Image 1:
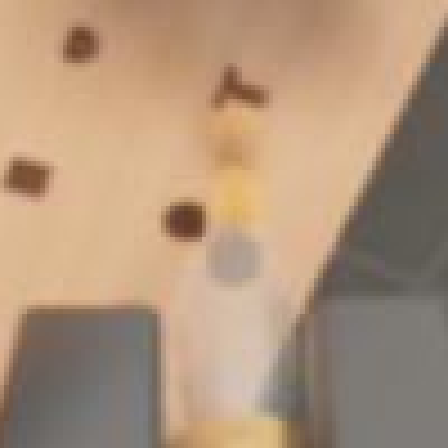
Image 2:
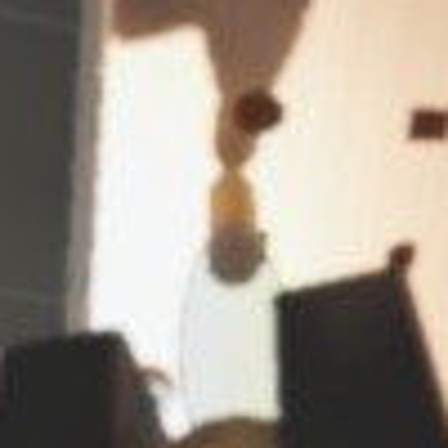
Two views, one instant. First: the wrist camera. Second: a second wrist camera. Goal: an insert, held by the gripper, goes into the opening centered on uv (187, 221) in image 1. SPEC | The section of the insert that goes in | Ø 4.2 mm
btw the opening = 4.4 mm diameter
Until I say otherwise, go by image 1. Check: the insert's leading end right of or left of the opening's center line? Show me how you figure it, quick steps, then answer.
Leading end at (232, 175), opening at (187, 221)
Gap along the axis ≈ 0.5 mm
Pushed straight in, it lands at (232, 172)
Its miss has a component of 45.2 px right
Scale that way ≈ 12.57 px/mm
Offset = 45.2 / 12.57 = 3.6 mm
=> right

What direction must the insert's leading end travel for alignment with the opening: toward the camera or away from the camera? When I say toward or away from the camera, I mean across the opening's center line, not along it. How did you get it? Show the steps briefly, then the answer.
Image 1: leading end at (232, 175), opening at (187, 221)
Image 2: leading end at (231, 176), opening at (259, 113)
Let g be the gap along the axis, d the offset away from image 1's camera, and s the offset to the right in image 1
s ≈ 3.6 mm
In image 1 it looks -3.6 mm out along the axis: 0.63 g + 0.78 d - 0.01 s = -3.6
In image 2 it looks 4.8 mm out along the axis: 0.6 g - 0.78 d + 0.17 s = 4.8
Solving: g = 0.5 mm, d = -5.0 mm
=> away

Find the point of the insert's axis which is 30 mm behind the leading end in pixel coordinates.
(237, 443)

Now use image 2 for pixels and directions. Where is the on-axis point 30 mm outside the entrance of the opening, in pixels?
(271, 379)

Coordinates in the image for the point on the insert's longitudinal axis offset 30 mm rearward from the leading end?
(238, 444)

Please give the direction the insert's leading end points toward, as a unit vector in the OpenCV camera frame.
[-0.04, -0.72, 0.69]

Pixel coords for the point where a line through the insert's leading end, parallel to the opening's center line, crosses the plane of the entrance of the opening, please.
(231, 172)
